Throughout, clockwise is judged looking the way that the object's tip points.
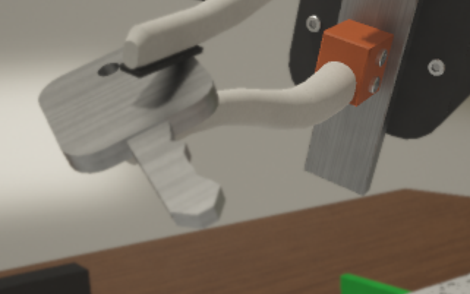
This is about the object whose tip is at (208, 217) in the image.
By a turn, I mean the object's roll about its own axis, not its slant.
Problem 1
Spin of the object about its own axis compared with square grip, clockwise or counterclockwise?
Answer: clockwise

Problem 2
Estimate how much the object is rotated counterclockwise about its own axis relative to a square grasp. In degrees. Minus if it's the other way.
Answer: -26
